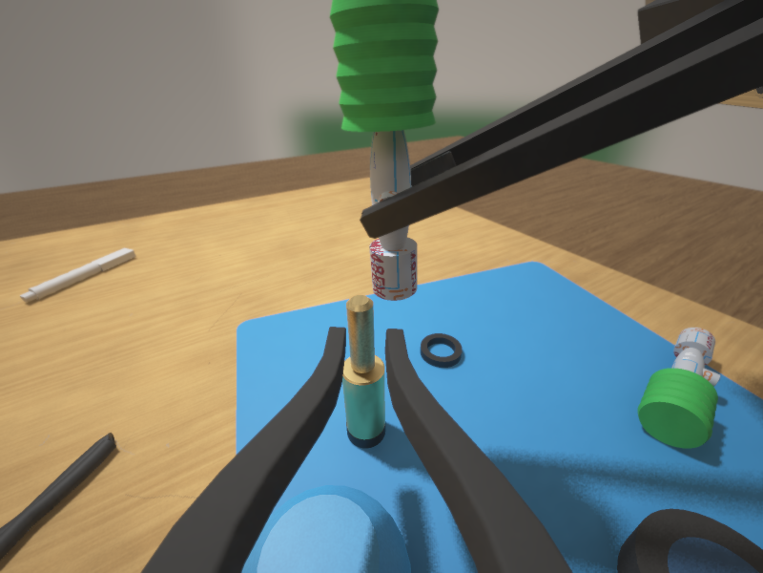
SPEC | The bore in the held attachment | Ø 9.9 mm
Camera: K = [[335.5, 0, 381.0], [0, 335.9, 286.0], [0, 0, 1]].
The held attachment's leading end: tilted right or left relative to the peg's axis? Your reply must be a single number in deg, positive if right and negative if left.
2.7
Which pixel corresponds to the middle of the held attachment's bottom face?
[394, 288]
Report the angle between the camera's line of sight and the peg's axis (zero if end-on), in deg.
55.4°
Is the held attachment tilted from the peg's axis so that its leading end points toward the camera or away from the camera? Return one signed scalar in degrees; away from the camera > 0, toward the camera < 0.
-0.6
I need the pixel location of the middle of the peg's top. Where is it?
[359, 299]
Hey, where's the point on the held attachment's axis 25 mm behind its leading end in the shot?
[392, 219]
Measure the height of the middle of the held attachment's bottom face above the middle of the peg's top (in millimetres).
4.0 mm
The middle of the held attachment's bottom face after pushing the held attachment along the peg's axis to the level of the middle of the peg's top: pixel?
[394, 298]
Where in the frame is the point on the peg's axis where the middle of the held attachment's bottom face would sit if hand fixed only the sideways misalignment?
[359, 290]
